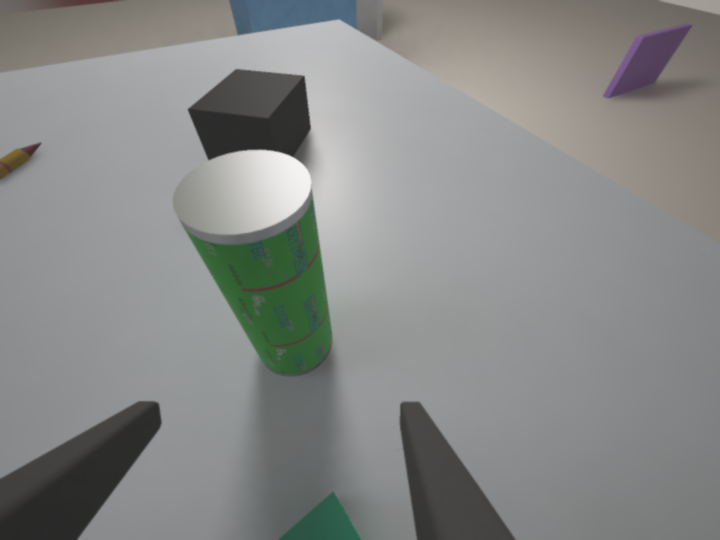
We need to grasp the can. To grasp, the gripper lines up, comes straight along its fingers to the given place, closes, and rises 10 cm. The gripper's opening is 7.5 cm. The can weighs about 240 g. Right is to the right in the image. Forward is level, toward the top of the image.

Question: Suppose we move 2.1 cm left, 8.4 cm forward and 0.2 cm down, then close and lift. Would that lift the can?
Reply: Yes

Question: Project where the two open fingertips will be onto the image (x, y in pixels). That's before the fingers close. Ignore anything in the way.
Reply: (184, 229) and (341, 229)

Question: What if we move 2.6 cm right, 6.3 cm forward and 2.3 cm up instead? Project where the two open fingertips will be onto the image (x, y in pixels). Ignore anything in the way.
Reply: (264, 221) and (461, 221)

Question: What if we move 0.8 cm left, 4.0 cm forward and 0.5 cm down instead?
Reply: (184, 311) and (369, 311)

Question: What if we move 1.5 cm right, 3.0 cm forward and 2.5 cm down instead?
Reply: (250, 356) and (423, 356)

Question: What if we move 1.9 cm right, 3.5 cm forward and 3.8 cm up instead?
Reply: (209, 248) and (468, 249)

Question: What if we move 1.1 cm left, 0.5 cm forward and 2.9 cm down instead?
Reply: (172, 419) and (363, 419)

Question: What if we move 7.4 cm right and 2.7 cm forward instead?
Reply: (392, 335) and (597, 336)

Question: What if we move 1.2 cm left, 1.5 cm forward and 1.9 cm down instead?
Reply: (169, 387) and (362, 387)

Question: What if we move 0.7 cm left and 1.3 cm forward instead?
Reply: (155, 372) and (377, 372)
